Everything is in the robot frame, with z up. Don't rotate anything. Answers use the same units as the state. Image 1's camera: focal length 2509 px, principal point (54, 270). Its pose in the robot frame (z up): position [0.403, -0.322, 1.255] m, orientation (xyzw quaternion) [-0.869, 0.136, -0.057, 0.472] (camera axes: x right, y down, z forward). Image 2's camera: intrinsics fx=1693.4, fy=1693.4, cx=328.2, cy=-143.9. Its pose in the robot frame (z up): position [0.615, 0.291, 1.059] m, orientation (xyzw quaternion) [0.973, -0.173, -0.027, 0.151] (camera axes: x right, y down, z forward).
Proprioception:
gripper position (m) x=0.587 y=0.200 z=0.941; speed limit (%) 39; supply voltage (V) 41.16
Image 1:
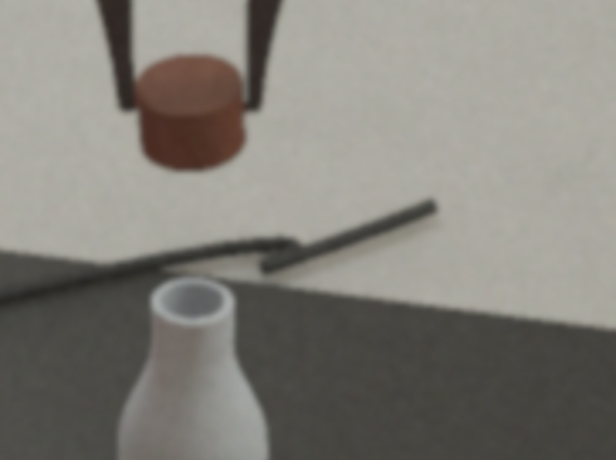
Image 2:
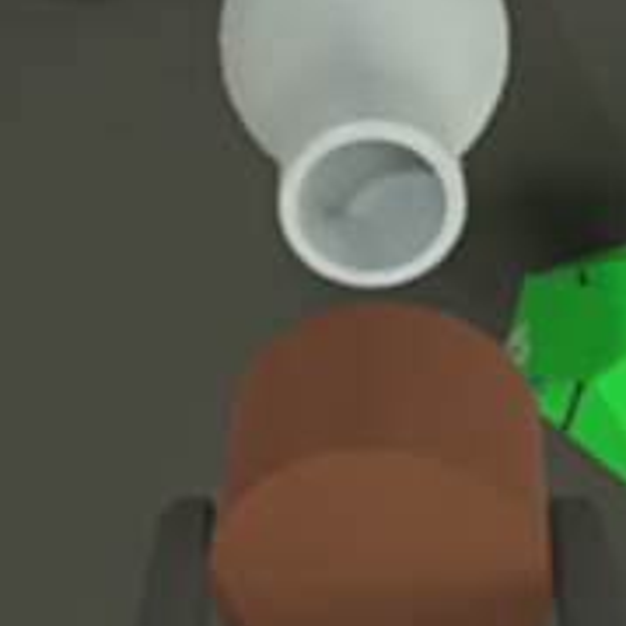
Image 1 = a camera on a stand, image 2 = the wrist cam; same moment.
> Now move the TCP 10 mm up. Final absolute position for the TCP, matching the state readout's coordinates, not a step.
x=0.587 y=0.200 z=0.951
